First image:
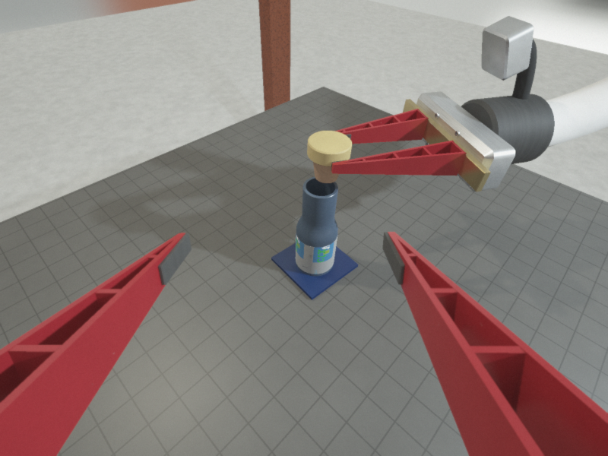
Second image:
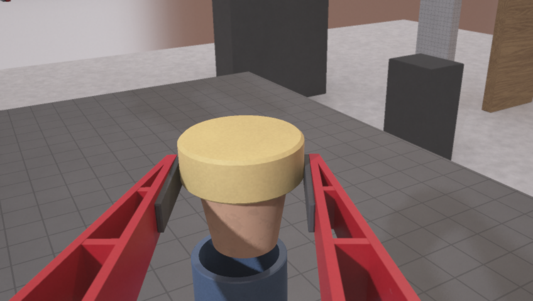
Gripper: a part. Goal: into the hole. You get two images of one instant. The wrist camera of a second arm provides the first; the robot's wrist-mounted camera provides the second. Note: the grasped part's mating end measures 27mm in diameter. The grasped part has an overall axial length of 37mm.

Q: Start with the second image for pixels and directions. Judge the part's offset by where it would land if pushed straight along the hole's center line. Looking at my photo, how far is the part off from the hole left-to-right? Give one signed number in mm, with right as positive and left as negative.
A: +2.2 mm

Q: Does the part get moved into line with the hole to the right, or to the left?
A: left

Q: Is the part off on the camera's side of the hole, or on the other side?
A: the camera's side

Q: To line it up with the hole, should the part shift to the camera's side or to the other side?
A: the other side

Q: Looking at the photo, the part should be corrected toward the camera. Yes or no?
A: No
